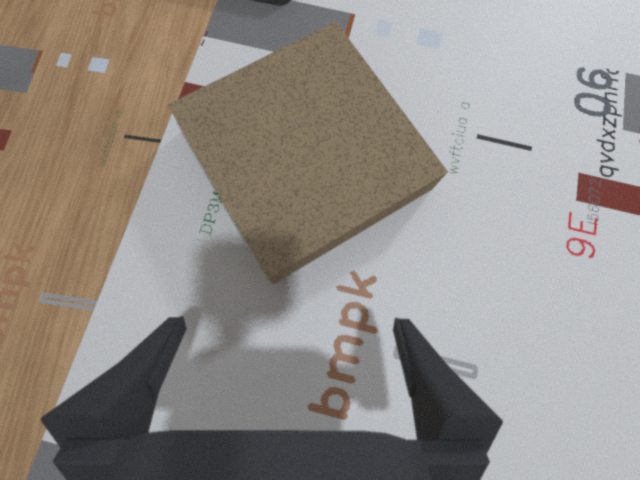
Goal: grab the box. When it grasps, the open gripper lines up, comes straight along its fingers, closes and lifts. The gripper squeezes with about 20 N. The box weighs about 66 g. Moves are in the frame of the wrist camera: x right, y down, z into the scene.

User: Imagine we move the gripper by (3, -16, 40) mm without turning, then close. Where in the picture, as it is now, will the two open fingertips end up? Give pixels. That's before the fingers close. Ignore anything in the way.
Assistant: (223, 270) and (381, 271)

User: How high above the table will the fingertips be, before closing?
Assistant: 10 mm

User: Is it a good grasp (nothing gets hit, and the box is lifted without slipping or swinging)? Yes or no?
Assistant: No
